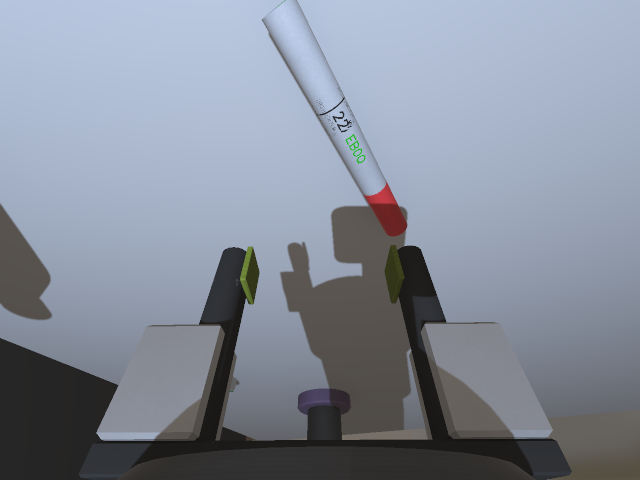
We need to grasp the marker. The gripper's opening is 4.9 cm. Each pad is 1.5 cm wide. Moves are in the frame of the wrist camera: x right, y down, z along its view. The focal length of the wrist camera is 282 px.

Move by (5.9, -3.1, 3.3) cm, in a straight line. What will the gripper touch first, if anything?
Nothing

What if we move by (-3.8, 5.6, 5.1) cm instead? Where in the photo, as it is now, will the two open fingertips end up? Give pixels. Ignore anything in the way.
(209, 352) and (297, 352)
